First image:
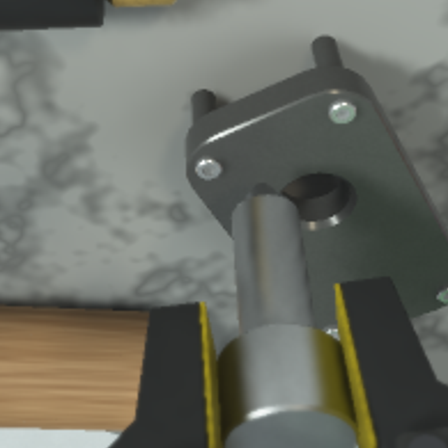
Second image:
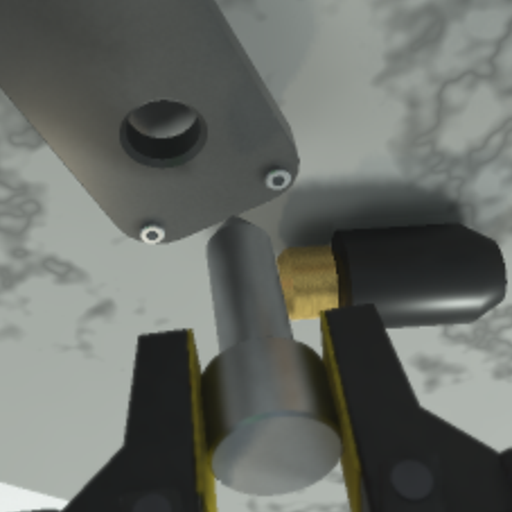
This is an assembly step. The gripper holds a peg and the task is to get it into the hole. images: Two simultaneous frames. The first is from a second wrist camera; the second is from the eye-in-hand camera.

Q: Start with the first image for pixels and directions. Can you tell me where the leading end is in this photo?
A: (261, 187)
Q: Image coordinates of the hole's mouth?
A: (316, 202)
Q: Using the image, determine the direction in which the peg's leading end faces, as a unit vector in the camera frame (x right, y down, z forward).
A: [-0.03, -0.61, 0.79]
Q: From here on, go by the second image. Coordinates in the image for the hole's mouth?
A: (163, 134)
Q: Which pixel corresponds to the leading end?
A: (233, 221)
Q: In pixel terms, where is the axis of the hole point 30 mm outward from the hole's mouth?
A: (170, 263)
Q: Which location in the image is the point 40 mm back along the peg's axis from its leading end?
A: (270, 422)
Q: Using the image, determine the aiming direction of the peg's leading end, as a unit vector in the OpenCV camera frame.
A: [-0.09, -0.53, 0.84]
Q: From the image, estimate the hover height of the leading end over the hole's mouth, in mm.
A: 9 mm
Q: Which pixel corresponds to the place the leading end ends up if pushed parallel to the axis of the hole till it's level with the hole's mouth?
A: (229, 188)
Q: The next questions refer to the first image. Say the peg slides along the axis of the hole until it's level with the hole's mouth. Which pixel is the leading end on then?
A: (257, 153)
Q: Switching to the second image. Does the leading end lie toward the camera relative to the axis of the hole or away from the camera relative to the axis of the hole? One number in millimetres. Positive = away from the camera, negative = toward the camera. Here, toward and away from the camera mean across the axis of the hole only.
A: 14
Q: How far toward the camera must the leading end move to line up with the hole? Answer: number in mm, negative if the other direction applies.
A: 14
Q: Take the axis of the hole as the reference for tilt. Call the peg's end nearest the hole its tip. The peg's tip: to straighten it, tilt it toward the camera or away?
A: Toward, by 2°.
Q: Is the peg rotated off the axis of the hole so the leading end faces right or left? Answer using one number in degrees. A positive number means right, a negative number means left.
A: -1
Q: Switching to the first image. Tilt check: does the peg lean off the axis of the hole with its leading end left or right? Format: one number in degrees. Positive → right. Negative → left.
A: 2
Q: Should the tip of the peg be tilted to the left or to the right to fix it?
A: The tip should be tilted to the left.
